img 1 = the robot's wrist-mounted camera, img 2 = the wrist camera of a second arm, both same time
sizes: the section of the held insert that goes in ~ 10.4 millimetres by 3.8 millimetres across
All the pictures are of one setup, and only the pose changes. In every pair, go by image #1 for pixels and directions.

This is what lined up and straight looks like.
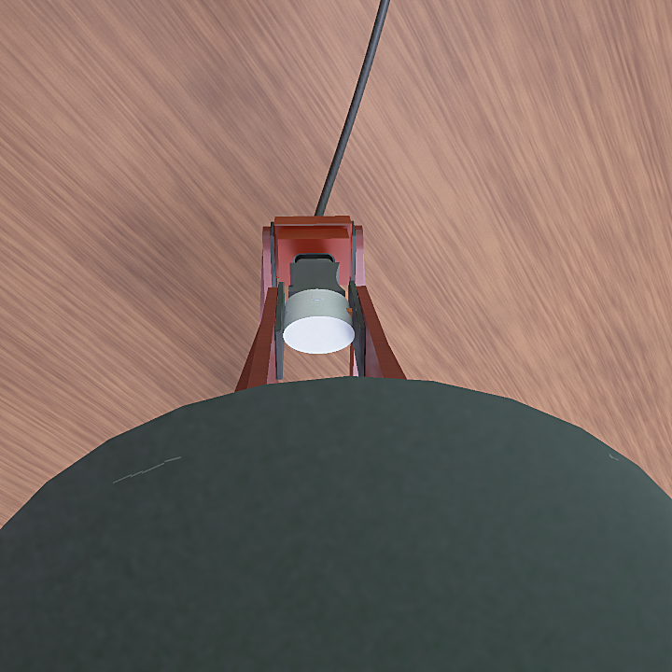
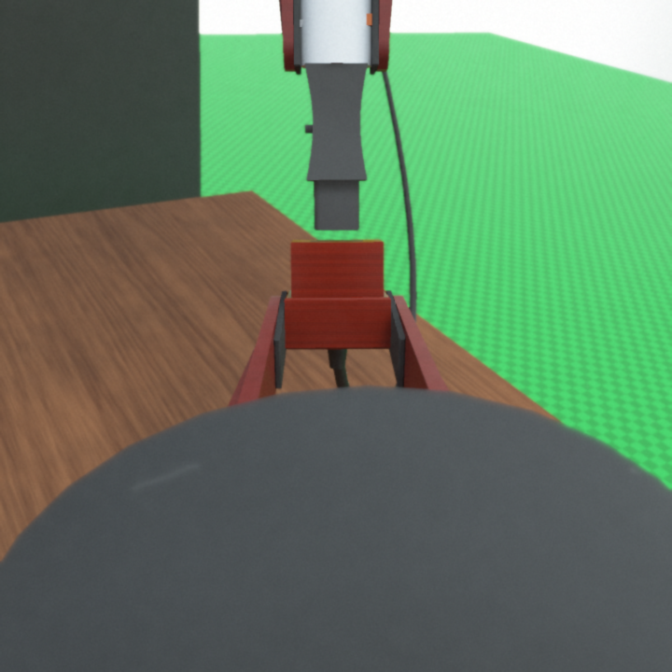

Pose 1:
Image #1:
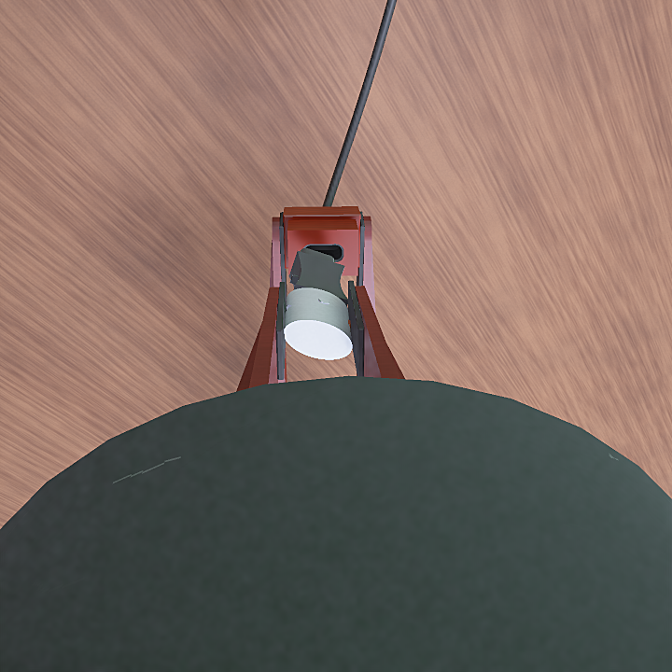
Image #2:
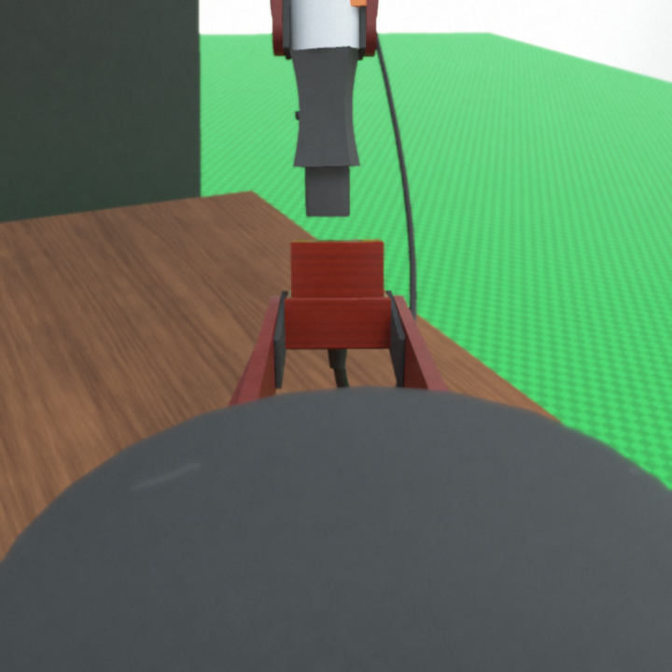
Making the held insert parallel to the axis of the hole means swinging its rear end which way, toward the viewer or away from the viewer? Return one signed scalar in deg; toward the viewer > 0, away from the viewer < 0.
2
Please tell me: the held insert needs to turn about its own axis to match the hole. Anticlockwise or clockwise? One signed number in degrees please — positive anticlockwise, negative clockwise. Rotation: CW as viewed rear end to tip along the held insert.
19
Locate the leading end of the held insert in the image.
(316, 257)
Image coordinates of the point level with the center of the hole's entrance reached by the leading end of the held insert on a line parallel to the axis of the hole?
(316, 252)

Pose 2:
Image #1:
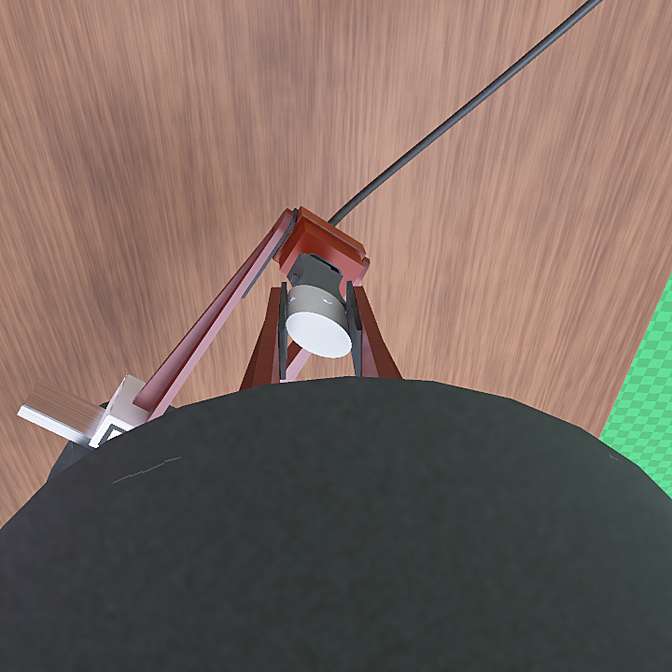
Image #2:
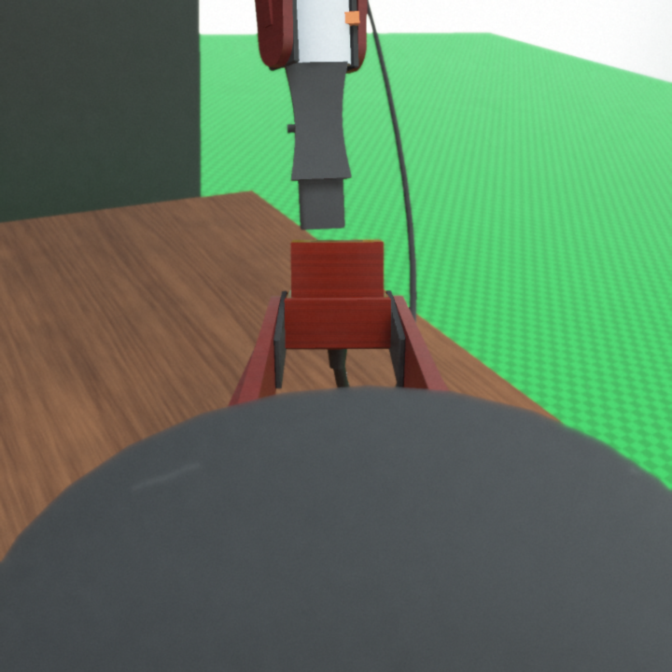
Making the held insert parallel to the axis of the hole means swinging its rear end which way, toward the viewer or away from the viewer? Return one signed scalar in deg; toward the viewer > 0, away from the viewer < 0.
-1
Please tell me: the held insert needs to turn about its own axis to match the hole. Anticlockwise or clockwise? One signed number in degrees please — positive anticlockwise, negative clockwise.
-4
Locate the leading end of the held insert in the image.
(314, 264)
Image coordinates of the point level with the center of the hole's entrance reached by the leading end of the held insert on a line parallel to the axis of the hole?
(313, 262)

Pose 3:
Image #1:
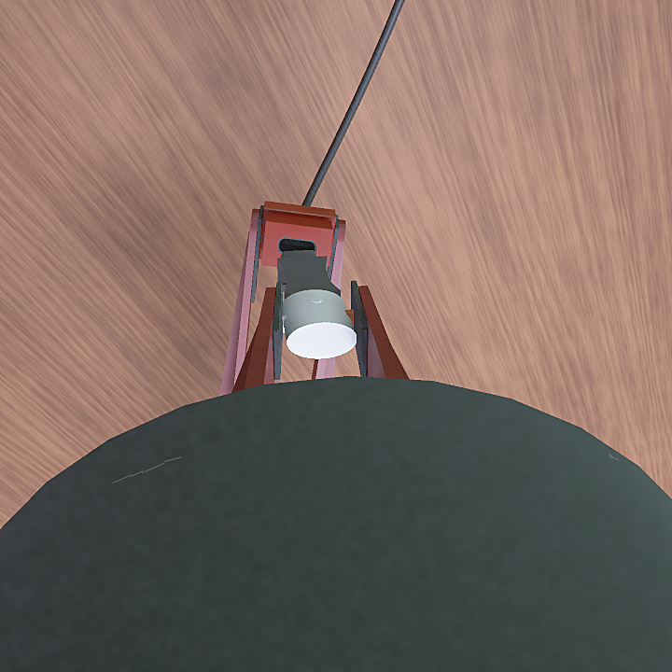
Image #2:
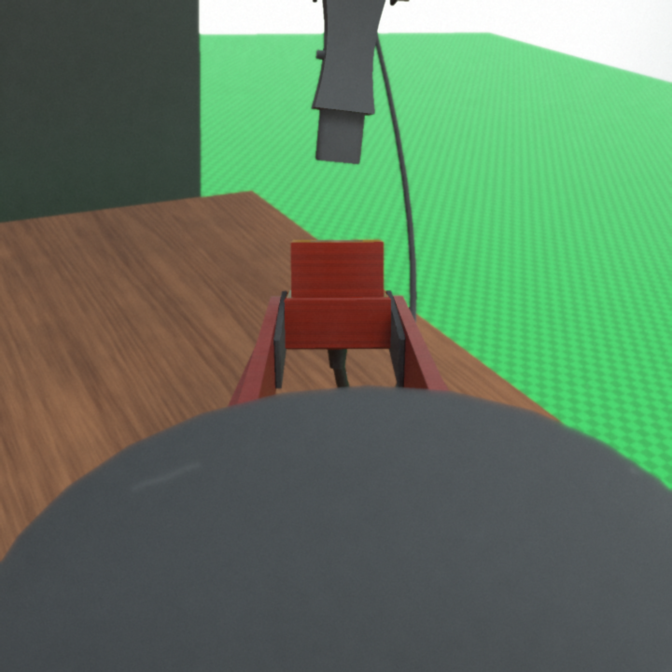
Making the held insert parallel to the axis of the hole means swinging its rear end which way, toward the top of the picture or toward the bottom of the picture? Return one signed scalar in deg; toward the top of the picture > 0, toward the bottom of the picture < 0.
4
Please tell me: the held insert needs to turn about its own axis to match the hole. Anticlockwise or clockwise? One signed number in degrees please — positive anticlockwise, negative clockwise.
-8
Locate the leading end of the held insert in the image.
(298, 256)
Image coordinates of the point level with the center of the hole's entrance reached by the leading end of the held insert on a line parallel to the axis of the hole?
(298, 241)
